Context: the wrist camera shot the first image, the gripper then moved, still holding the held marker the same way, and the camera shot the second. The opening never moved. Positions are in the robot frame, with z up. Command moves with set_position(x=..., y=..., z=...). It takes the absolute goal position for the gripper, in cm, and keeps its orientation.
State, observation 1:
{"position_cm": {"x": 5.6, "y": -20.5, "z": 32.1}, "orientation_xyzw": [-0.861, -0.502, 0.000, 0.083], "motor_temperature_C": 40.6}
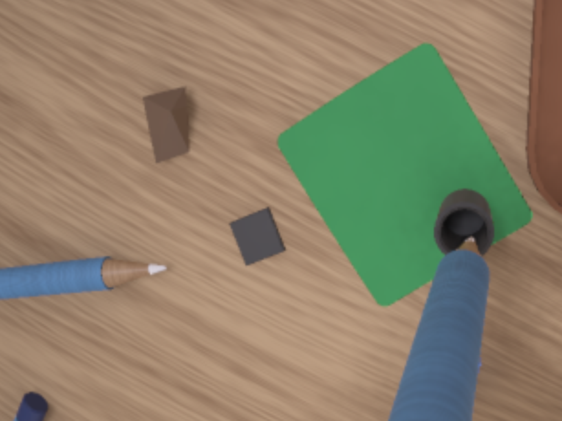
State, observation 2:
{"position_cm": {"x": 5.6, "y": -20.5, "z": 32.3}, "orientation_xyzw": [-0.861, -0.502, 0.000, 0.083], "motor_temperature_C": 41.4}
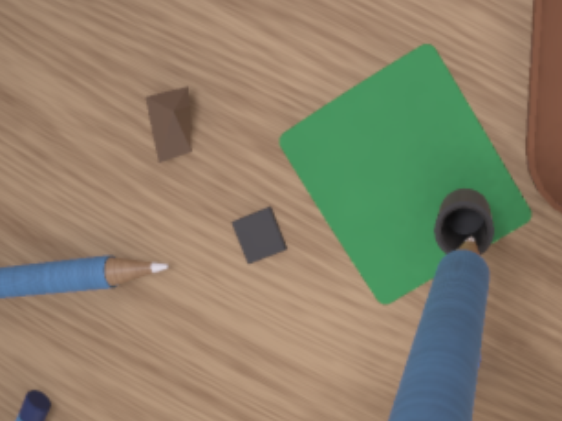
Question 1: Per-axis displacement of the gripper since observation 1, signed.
{"x": 0.0, "y": 0.0, "z": 0.2}
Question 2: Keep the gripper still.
set_position(x=5.6, y=-20.5, z=32.3)
